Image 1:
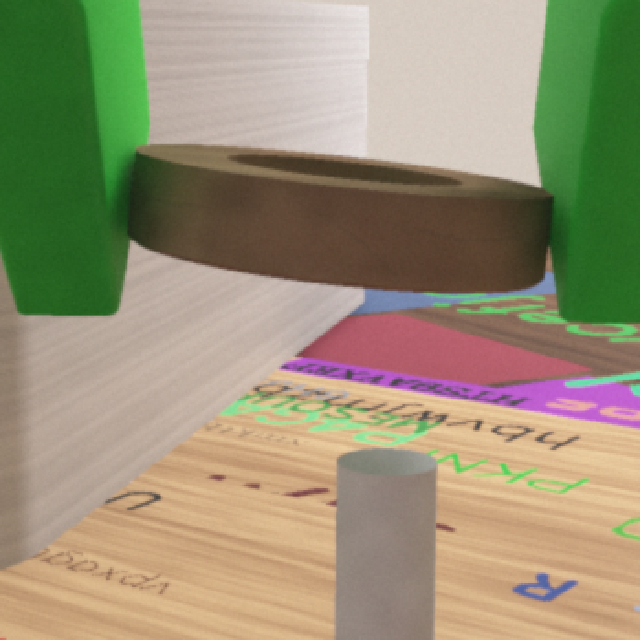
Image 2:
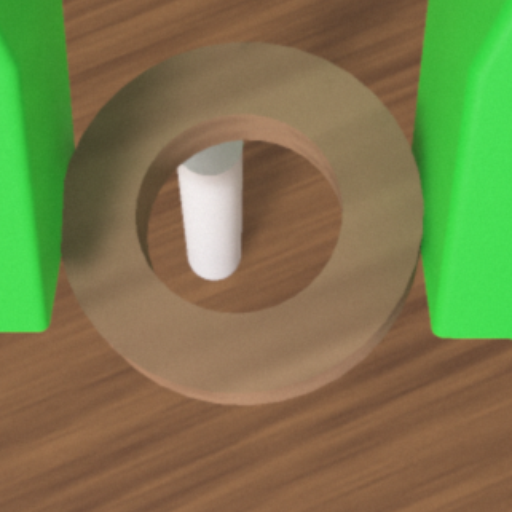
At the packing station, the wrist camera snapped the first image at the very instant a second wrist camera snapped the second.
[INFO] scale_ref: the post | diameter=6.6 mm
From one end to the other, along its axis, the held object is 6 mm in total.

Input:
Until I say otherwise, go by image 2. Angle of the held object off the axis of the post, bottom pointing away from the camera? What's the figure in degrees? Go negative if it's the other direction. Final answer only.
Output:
+0.7
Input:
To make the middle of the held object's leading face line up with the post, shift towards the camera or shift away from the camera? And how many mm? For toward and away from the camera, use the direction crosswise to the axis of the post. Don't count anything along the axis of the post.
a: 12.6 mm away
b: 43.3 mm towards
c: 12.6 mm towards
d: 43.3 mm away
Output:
a
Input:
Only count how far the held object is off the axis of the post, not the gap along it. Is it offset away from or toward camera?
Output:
Toward
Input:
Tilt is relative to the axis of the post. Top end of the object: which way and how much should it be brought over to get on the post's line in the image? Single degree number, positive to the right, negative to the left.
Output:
5.6°
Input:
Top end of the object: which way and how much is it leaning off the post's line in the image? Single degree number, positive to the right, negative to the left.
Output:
-5.6°
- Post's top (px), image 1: (387, 461)
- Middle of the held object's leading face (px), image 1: (335, 255)
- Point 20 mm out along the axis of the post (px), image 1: (391, 154)
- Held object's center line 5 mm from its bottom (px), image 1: (342, 186)
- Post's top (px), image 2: (208, 143)
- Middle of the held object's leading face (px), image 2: (245, 233)
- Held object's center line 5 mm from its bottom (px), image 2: (239, 216)
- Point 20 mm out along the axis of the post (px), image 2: (204, 57)
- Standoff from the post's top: 11.7 mm
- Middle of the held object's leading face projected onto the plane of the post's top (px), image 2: (244, 269)
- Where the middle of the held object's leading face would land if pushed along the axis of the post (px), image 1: (333, 413)
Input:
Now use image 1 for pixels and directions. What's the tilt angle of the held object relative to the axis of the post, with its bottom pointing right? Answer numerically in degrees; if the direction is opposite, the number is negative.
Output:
-5.6
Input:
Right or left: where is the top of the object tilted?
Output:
right
